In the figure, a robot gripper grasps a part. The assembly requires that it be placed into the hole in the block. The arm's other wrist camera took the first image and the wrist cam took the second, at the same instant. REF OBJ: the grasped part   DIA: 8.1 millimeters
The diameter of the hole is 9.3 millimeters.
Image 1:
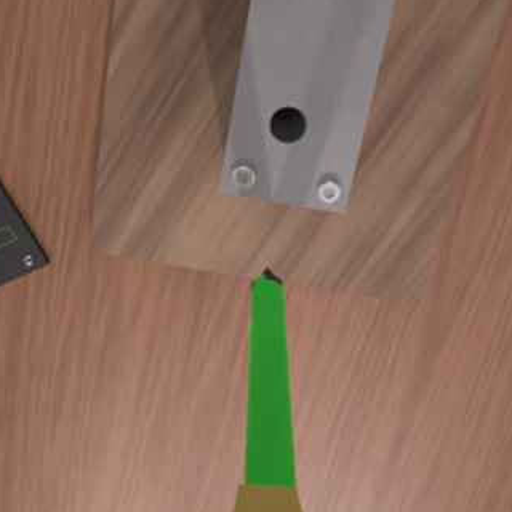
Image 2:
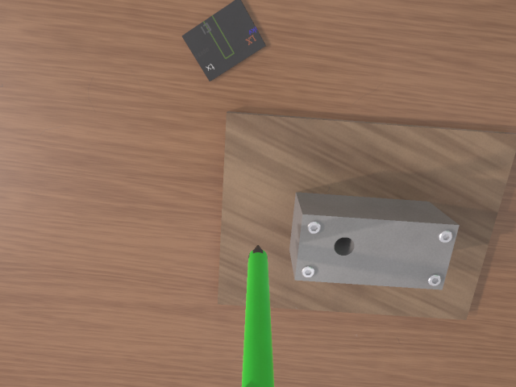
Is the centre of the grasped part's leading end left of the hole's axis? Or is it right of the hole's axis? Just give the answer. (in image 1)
left

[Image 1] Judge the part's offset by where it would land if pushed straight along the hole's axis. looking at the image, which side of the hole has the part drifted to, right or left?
left

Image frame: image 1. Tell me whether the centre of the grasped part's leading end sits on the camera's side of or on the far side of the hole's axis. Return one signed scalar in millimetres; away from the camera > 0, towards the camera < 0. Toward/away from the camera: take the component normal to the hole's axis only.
38.3

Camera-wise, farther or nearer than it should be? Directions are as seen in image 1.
Farther
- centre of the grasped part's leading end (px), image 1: (267, 268)
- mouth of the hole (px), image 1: (288, 125)
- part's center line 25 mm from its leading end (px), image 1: (267, 316)
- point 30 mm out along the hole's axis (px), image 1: (294, 157)
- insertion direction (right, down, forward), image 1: [0.00, -0.31, 0.95]
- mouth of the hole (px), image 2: (344, 246)
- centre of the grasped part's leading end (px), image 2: (258, 245)
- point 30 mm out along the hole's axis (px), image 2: (361, 282)
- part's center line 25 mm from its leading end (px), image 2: (258, 274)
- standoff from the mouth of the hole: 1.1 mm
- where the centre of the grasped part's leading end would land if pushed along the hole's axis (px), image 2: (258, 244)
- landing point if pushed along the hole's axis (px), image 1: (267, 267)
